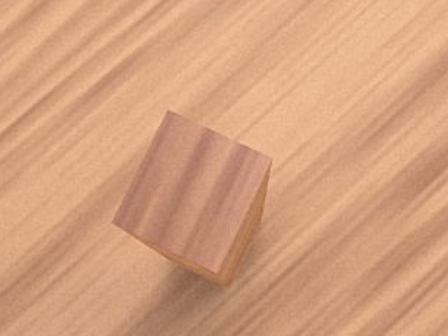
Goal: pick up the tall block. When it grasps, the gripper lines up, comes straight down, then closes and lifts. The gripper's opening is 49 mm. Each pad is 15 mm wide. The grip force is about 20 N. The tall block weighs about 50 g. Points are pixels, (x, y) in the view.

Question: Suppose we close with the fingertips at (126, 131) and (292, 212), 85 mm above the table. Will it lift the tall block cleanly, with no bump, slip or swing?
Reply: Yes.
